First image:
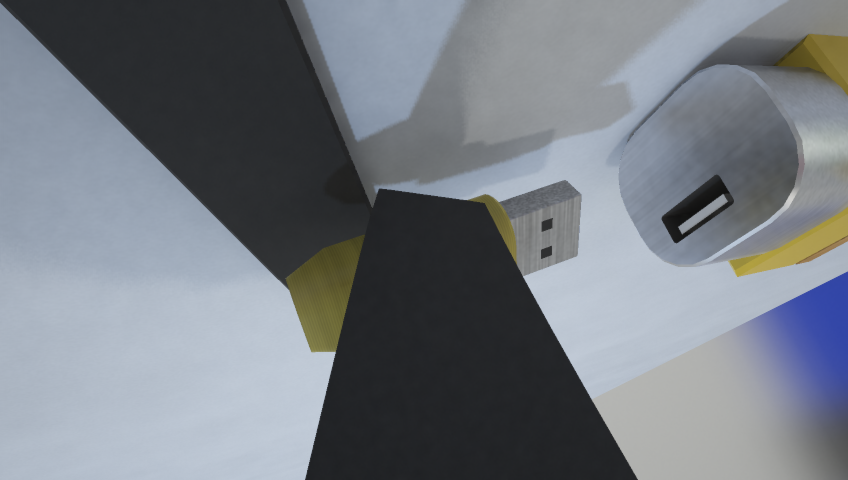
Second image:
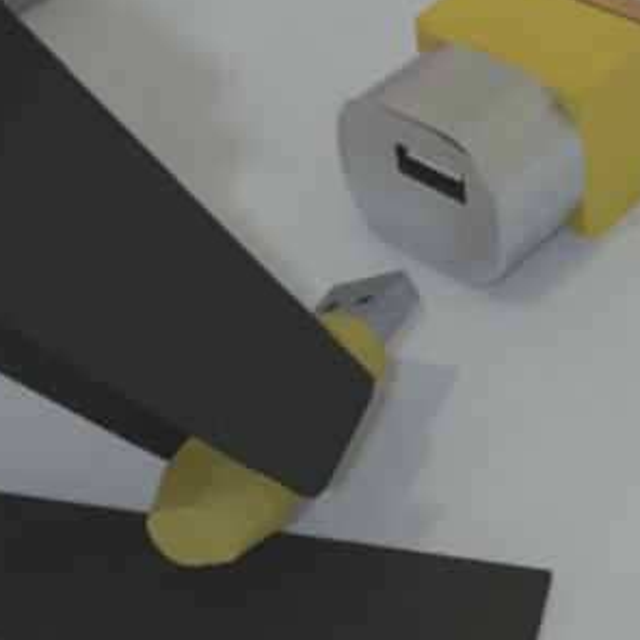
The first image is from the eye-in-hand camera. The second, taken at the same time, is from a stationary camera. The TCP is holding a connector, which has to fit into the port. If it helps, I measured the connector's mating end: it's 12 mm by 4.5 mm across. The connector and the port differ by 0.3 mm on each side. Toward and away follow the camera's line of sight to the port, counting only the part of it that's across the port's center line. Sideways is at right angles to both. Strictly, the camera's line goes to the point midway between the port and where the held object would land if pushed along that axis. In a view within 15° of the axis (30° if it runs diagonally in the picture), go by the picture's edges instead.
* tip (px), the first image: (572, 218)
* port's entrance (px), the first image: (695, 210)
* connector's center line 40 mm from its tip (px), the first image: (317, 309)
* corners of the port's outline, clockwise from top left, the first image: (660, 217), (717, 172), (735, 202), (675, 244)
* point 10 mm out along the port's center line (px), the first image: (648, 216)
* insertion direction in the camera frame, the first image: [0.88, -0.11, 0.46]
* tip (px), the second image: (376, 290)
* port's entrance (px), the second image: (430, 173)
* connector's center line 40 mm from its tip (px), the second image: (206, 518)
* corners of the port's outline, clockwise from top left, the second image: (394, 141), (463, 175), (467, 205), (398, 171)
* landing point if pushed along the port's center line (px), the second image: (469, 217)
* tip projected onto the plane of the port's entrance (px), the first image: (654, 208)
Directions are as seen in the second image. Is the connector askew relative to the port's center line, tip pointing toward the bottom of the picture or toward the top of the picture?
up
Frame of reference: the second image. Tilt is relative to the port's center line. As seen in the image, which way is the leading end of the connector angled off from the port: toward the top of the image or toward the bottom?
top
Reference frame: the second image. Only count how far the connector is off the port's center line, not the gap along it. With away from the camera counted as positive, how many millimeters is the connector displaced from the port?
-1.1 mm
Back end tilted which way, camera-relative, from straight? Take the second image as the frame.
Toward the camera.
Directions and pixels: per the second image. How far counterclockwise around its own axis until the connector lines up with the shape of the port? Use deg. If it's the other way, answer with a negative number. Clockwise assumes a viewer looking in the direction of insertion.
-27
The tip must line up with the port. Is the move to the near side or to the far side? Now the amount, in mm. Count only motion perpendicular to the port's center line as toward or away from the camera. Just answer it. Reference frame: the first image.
near side, 7.8 mm
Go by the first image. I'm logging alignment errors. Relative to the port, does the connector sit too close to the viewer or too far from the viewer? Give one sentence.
It sits too far from the viewer.
